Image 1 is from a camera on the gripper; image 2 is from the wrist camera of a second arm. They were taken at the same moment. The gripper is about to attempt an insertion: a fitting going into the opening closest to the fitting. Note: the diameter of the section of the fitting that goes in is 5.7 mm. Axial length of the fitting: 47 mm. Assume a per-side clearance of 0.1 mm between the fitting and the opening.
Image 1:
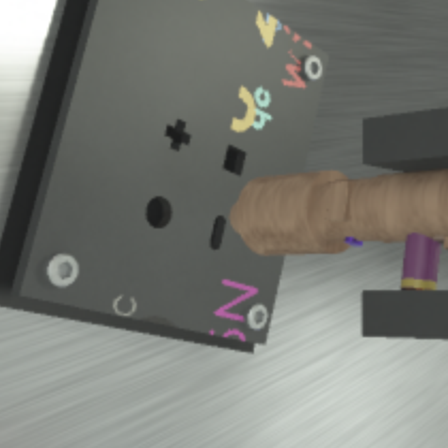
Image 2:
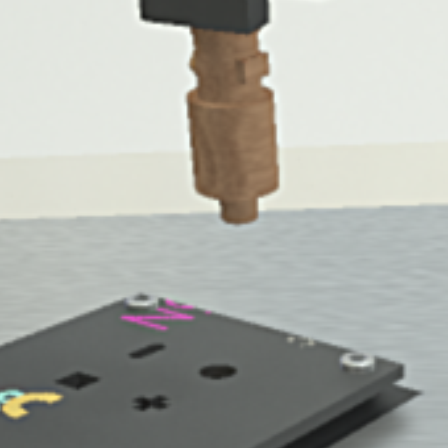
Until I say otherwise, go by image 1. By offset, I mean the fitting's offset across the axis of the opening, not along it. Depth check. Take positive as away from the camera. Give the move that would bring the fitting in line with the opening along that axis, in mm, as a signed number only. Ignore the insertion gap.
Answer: +5
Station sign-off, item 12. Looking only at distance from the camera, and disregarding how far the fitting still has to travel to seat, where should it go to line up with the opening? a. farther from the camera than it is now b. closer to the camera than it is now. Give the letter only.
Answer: a
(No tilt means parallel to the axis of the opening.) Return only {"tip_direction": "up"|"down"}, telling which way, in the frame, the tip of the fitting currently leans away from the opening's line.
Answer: {"tip_direction": "down"}
